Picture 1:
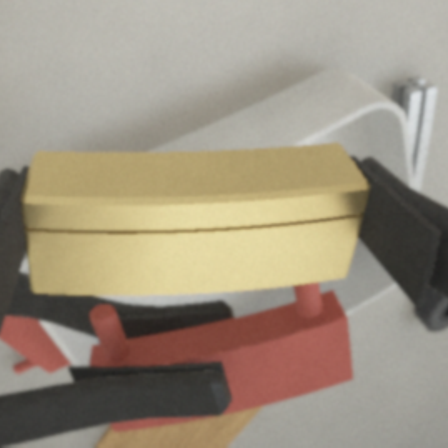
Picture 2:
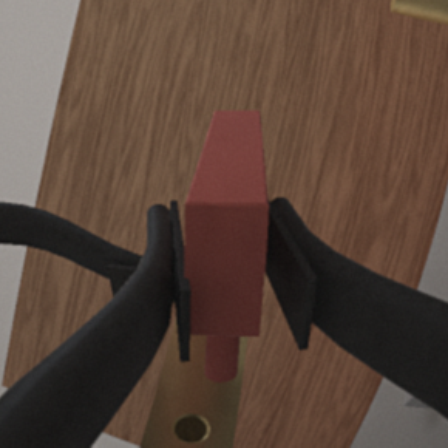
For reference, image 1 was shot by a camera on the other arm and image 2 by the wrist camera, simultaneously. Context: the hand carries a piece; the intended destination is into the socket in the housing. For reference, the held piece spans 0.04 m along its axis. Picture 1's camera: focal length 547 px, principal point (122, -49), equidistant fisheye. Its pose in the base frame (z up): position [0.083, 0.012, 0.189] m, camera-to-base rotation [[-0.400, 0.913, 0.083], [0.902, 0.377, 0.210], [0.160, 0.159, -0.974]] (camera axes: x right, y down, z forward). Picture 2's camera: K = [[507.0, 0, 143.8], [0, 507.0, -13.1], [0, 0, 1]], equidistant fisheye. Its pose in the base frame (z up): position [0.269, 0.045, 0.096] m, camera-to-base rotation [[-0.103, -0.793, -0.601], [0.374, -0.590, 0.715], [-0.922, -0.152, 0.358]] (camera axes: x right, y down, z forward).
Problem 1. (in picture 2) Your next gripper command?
Swing the piece's tail end 10° right and 14° towards the camera, pivoting on its leading end. Shift the piece 2.1 mm left and 3.7 mm towards the camera. Then slide it straight in.
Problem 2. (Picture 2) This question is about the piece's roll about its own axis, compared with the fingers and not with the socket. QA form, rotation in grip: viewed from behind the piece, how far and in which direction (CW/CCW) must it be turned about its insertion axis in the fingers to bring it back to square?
11° CCW
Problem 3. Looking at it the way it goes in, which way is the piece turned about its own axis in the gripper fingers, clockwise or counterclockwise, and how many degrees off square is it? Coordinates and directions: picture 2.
11° clockwise
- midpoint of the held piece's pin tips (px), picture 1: (201, 291)
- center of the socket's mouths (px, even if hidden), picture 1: (190, 264)
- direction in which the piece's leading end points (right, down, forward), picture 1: [-0.26, -0.97, -0.02]
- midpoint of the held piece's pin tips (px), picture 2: (228, 308)
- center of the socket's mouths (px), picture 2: (208, 345)
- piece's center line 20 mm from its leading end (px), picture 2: (231, 232)
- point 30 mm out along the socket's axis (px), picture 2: (230, 261)
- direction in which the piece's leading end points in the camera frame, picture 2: [0.02, 1.00, -0.02]
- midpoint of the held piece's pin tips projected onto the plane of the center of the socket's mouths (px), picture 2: (220, 336)
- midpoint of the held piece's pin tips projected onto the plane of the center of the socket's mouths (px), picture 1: (205, 256)
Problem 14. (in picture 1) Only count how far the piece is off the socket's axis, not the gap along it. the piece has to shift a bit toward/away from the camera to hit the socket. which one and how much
toward, 3.0 mm
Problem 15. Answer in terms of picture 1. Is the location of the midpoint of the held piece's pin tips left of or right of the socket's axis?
right
